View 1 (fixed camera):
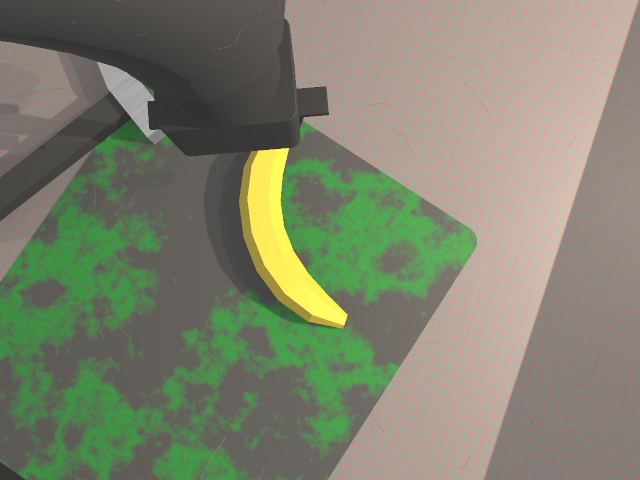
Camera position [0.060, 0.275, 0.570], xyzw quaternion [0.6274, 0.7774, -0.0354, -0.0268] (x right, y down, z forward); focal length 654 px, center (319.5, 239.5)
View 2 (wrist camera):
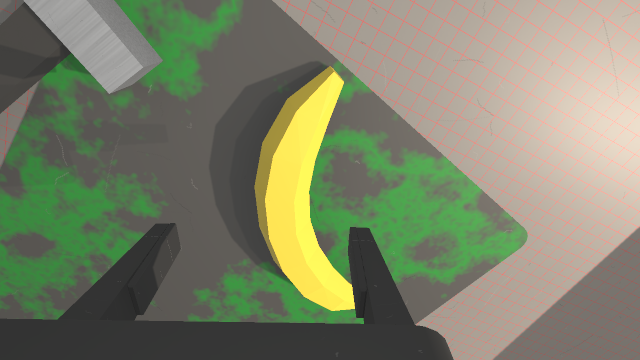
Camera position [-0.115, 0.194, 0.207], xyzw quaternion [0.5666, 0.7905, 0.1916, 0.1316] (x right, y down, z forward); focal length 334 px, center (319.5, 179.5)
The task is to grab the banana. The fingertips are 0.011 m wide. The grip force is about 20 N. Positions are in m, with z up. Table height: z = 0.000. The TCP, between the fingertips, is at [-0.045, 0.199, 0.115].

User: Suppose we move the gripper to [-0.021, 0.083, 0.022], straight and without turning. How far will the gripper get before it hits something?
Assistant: All the way
